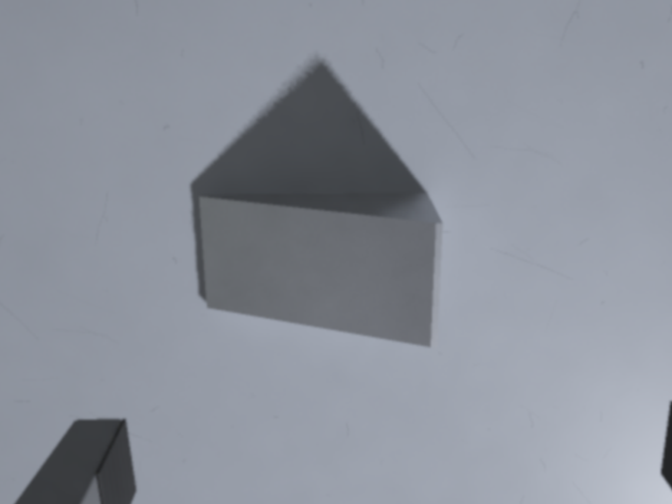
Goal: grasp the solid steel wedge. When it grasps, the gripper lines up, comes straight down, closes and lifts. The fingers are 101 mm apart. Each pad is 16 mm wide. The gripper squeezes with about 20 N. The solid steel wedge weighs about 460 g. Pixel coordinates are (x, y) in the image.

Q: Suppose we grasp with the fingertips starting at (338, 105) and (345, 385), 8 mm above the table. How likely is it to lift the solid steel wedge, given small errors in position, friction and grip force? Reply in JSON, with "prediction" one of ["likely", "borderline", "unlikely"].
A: {"prediction": "likely"}
